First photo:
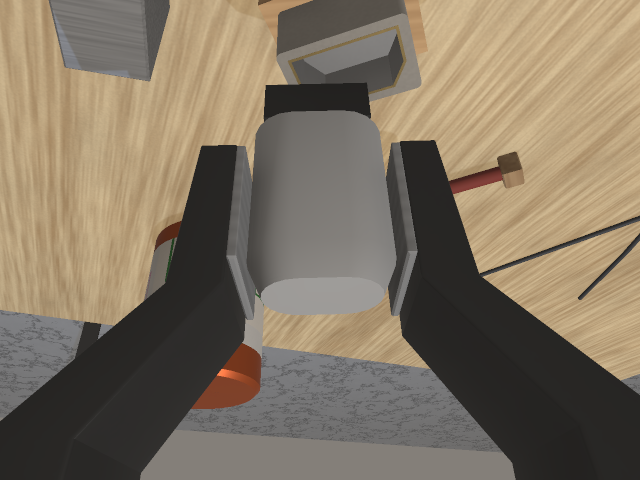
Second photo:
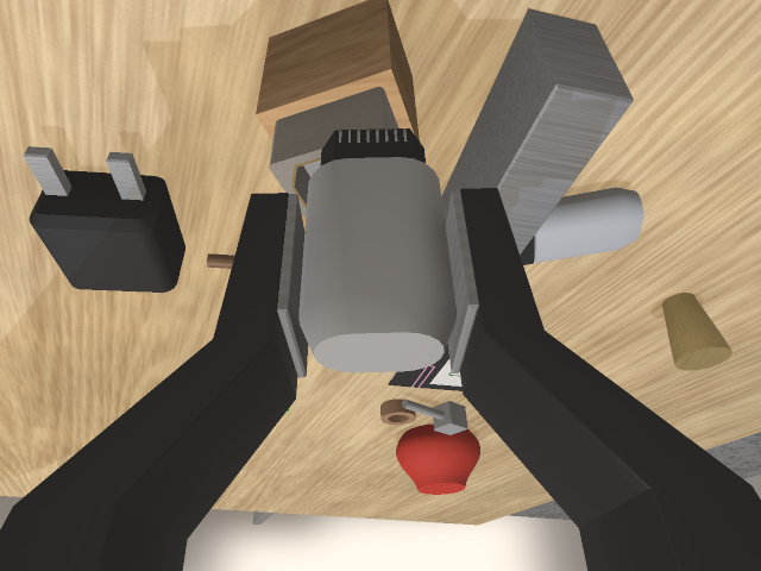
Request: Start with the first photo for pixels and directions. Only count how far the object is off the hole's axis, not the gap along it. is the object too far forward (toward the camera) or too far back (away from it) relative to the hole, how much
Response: too far back, 7.1 mm
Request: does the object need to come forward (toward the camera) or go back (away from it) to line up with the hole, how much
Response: forward, 7.1 mm
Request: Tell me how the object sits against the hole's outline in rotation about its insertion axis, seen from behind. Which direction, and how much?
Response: Clockwise, 19 degrees
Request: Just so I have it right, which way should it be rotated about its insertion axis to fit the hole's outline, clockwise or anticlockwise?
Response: Anticlockwise
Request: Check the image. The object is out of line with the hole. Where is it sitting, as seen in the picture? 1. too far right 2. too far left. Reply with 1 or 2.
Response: 2
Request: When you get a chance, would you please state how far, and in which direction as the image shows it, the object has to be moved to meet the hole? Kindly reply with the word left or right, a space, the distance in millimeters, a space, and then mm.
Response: right 7.5 mm
